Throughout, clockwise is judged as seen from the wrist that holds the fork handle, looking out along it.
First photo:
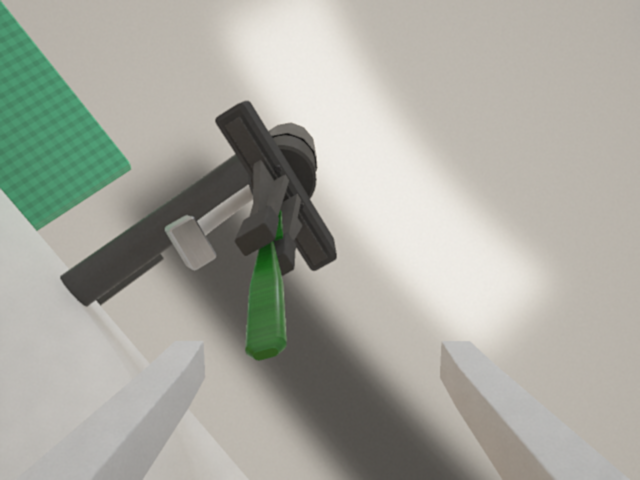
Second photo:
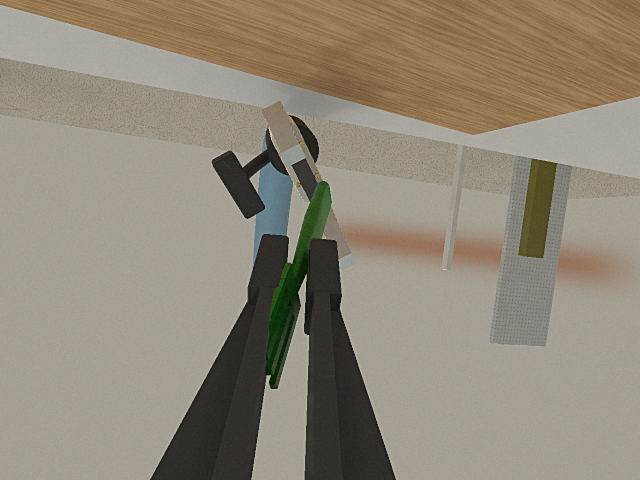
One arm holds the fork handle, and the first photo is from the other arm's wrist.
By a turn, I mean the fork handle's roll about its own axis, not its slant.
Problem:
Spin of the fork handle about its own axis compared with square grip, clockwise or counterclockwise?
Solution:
counterclockwise
